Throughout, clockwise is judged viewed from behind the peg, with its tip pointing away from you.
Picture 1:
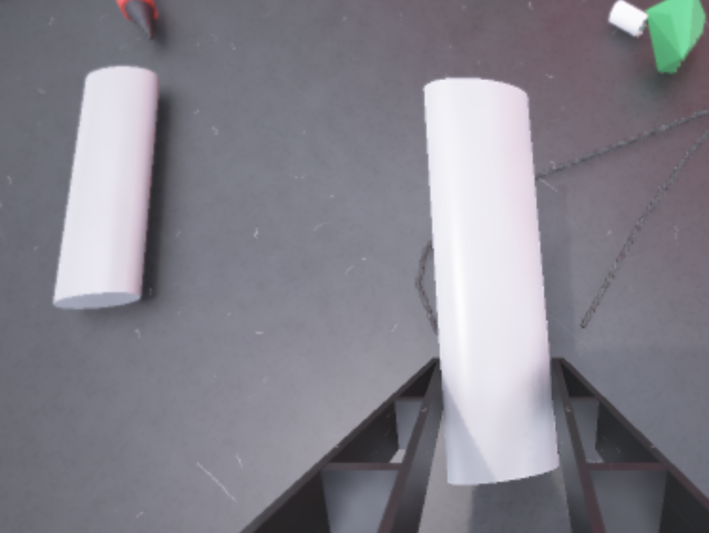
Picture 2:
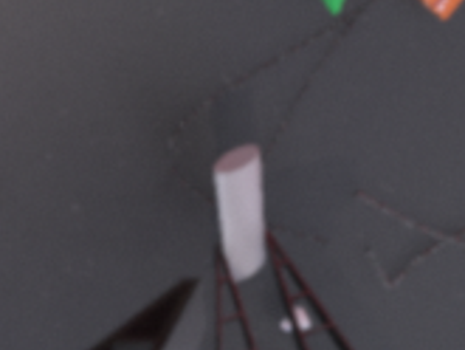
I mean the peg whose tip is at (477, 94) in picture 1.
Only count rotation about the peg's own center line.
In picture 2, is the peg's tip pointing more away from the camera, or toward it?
Toward

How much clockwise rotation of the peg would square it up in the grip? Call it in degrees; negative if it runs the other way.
-19

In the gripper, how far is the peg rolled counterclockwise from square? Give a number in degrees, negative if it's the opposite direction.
-19

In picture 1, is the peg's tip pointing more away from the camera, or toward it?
Away
